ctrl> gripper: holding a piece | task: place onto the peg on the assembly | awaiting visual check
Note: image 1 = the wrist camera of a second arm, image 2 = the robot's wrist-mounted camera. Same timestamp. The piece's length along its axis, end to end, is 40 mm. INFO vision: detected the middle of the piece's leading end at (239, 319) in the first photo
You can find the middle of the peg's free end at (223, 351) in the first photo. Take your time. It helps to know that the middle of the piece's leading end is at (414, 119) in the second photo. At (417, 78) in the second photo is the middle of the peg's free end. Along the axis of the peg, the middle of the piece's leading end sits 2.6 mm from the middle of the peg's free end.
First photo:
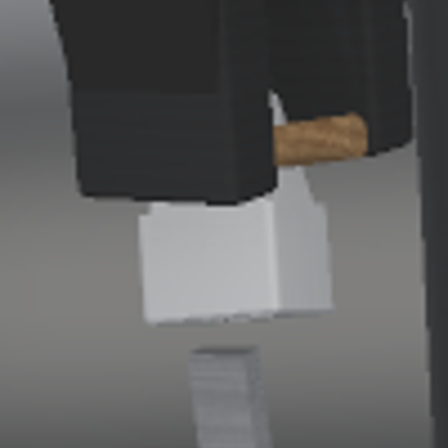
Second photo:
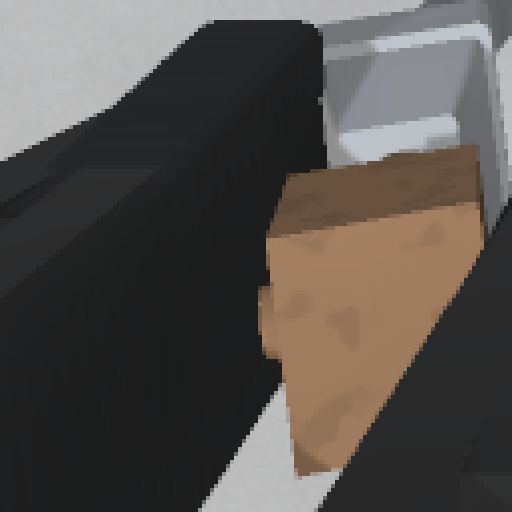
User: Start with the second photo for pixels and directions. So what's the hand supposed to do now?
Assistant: Tilt the piece's back end 14° left and 6° down in the image, pivoting on its leading end. Roll it 3° clockwise, as seen from its back end. Move the piece 0.5 mm left and 1.6 mm up in the image. Then guide it straight on.

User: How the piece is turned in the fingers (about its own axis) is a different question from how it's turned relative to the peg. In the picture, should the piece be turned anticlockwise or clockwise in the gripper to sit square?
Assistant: clockwise
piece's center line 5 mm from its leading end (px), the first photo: (234, 257)
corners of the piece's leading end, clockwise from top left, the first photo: (141, 324), (278, 312), (336, 313), (202, 325)
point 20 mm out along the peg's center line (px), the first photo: (191, 109)
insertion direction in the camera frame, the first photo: [0.15, 0.98, 0.16]
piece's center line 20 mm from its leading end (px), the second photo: (404, 206)
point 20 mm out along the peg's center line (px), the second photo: (307, 201)
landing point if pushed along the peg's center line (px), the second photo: (426, 105)
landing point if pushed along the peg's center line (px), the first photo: (243, 350)
